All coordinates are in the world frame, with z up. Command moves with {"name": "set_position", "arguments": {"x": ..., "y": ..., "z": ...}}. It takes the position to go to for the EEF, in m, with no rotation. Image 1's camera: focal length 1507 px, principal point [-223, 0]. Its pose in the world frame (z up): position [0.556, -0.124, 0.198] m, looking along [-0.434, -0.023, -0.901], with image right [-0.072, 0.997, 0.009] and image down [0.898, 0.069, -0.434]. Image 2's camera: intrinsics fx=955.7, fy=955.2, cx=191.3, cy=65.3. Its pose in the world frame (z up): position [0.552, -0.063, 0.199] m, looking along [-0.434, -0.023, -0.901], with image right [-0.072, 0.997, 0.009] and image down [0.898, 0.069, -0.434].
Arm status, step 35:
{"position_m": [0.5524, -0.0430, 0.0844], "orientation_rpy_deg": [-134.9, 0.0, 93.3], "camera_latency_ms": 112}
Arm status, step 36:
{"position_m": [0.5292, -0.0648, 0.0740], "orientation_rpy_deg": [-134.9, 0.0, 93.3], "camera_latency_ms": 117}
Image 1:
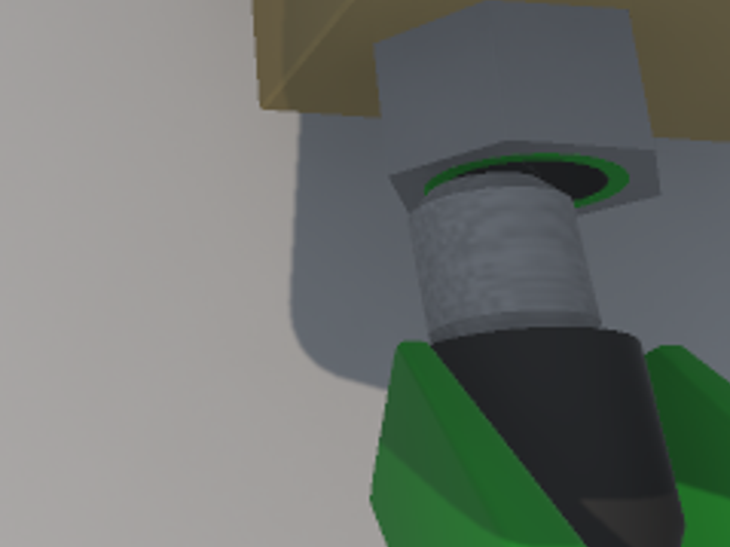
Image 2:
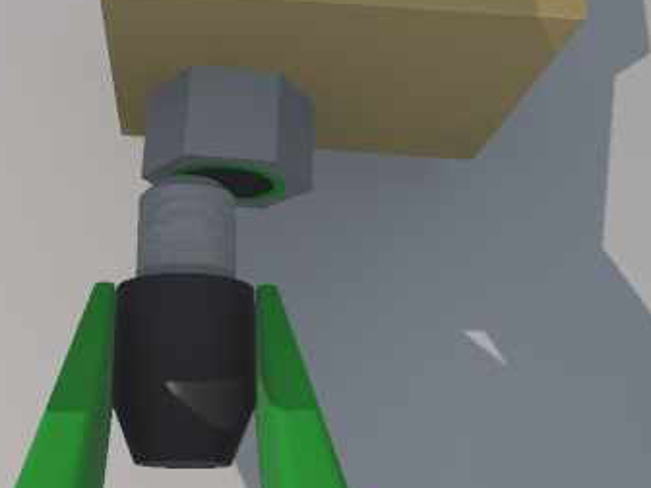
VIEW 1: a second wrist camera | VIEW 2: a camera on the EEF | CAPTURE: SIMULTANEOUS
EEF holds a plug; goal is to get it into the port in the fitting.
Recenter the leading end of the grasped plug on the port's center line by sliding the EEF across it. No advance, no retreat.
{"name": "set_position", "arguments": {"x": 0.5292, "y": -0.0595, "z": 0.0705}}

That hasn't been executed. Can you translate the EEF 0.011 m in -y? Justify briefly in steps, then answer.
Now at [0.5292, -0.0648, 0.0740]
Move by [0.0000, -0.0110, 0.0000]
x: 0.5292 + 0.0000 = 0.5292
y: -0.0648 - 0.0110 = -0.0758
z: 0.0740 + 0.0000 = 0.0740
So: {"name": "set_position", "arguments": {"x": 0.5292, "y": -0.0758, "z": 0.0740}}
